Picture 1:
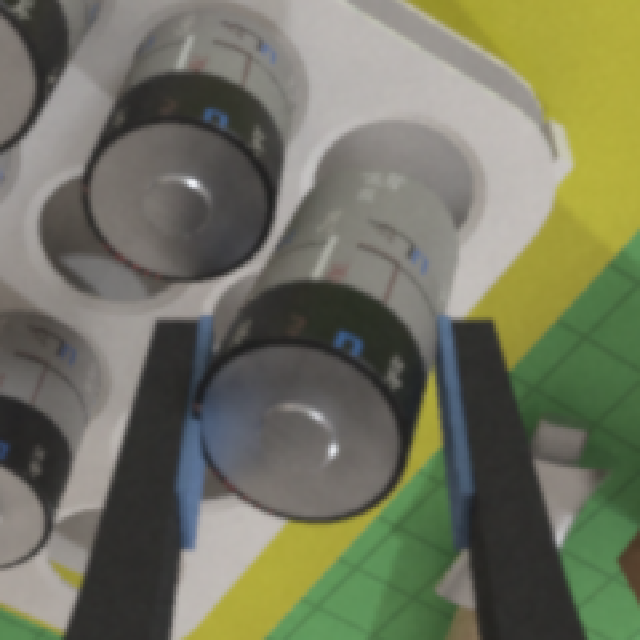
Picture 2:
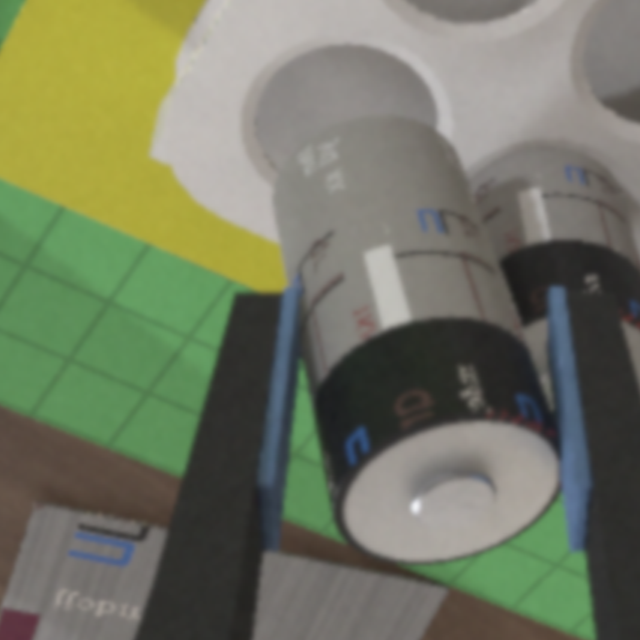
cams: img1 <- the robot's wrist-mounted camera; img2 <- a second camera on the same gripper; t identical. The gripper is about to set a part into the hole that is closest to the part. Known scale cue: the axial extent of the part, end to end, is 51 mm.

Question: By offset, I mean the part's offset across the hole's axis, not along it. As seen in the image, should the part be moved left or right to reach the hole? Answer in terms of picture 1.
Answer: Right
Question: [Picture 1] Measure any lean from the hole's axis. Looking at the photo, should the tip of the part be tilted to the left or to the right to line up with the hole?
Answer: To the left.
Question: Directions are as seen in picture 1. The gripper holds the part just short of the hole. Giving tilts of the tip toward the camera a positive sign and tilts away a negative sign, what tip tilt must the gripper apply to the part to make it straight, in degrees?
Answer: +6°
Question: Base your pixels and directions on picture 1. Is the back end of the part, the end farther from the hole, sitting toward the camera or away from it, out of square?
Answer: Toward the camera
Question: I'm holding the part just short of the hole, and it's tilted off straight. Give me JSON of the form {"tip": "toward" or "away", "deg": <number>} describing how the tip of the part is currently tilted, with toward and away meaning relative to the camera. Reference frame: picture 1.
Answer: {"tip": "away", "deg": 6}
